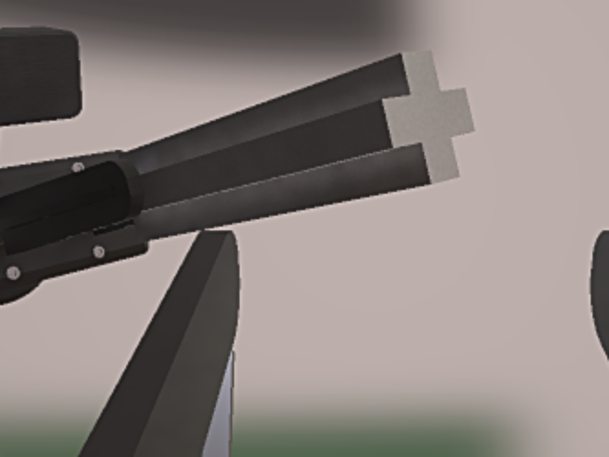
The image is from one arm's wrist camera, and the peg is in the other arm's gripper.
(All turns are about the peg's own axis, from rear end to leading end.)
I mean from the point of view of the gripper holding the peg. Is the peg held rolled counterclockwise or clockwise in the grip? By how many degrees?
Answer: 0°

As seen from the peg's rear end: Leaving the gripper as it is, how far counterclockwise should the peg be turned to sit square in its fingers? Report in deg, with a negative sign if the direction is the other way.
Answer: 0
